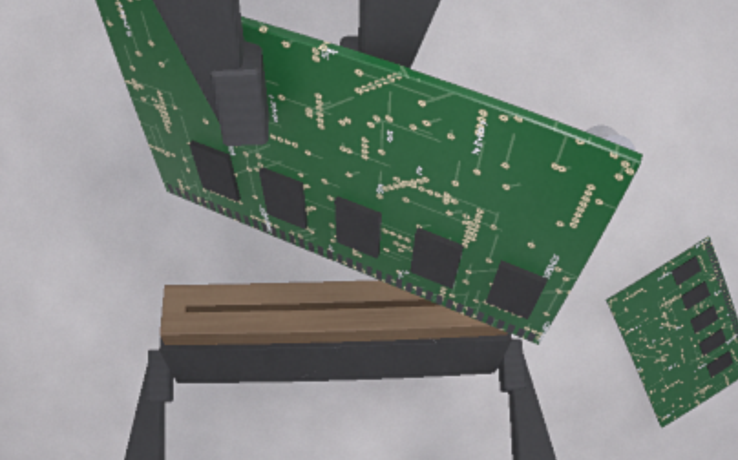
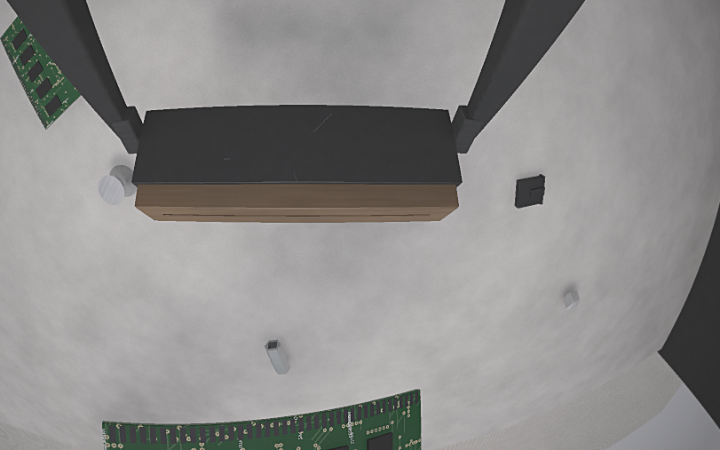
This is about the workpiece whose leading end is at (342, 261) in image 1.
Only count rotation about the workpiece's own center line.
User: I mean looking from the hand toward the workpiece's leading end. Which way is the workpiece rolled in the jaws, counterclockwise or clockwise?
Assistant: clockwise
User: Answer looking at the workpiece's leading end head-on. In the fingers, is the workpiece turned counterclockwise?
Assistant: yes
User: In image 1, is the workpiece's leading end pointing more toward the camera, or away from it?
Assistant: away
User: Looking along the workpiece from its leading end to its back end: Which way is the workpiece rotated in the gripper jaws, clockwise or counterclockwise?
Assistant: counterclockwise
